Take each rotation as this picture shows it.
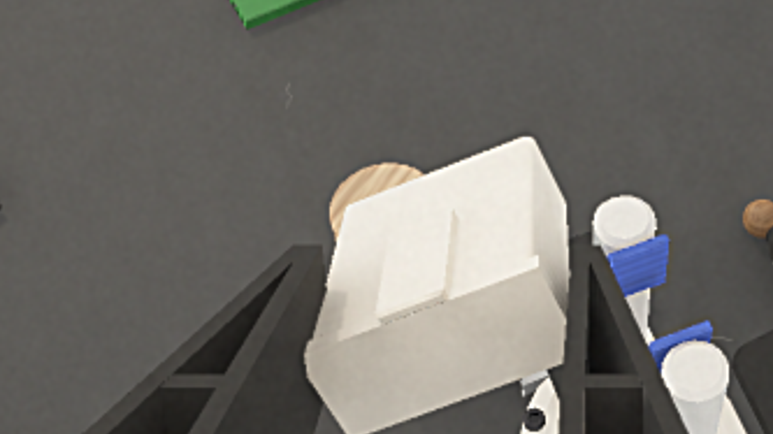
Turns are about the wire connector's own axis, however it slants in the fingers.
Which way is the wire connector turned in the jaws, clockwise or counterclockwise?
Counterclockwise
